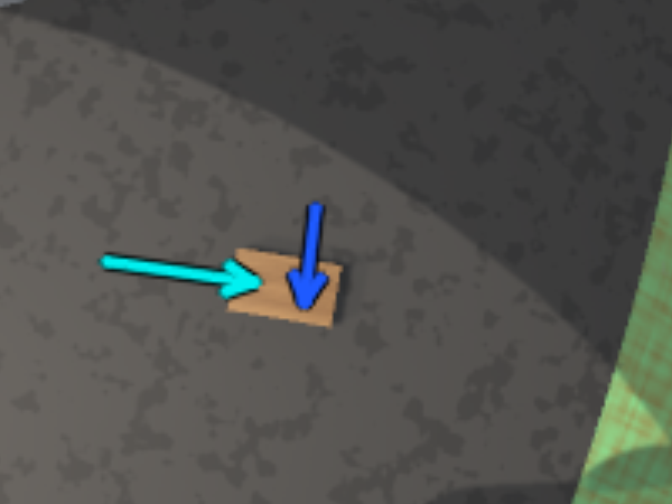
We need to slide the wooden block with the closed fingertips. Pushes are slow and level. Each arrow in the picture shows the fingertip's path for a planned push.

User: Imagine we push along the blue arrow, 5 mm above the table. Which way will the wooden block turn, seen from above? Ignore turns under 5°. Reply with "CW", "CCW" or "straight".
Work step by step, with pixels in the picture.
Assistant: The push goes from (315, 207) to (304, 302).
In the picture, it goes mostly down.
The center of mass is at (283, 287).
The push's line passes right of the center of mass.
Pushing down, right of the center of mass, turns it clockwise.
Answer: CW
